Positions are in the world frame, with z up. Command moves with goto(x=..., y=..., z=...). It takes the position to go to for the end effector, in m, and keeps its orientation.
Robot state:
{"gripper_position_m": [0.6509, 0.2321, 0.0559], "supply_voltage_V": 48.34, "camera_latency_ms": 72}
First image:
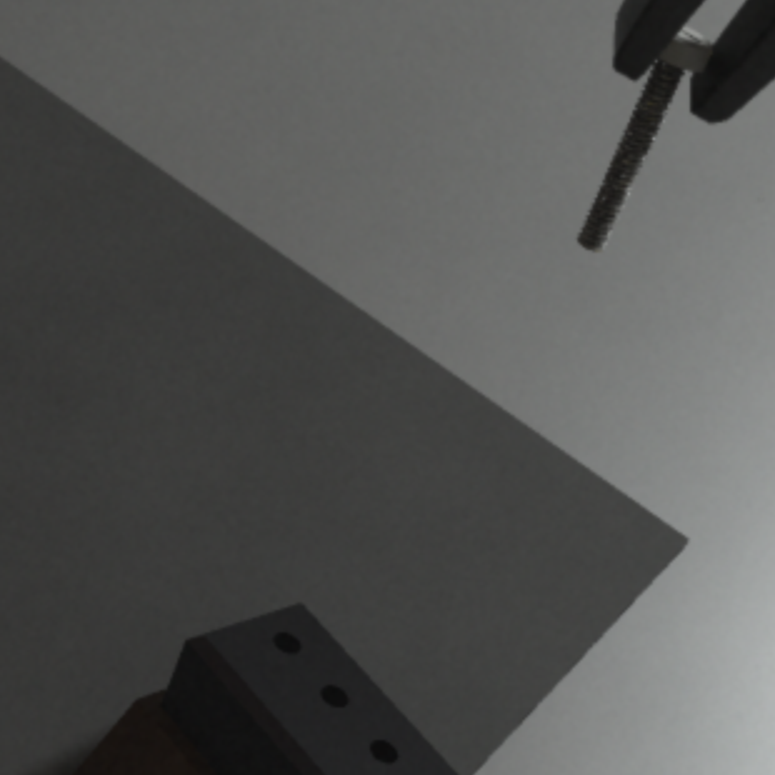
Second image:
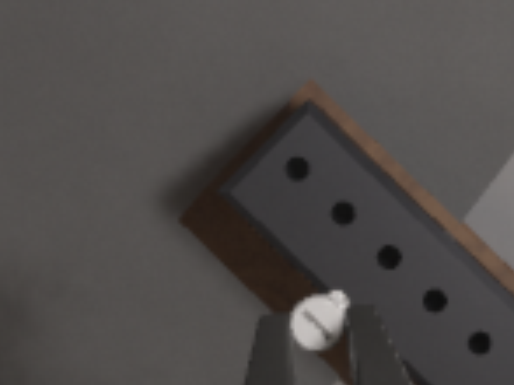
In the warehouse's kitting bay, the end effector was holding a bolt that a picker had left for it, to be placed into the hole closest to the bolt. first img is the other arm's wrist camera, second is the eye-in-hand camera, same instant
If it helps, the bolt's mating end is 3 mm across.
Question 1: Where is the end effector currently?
[0.6509, 0.2321, 0.0559]
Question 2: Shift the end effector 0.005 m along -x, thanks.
goto(x=0.6459, y=0.2321, z=0.0559)
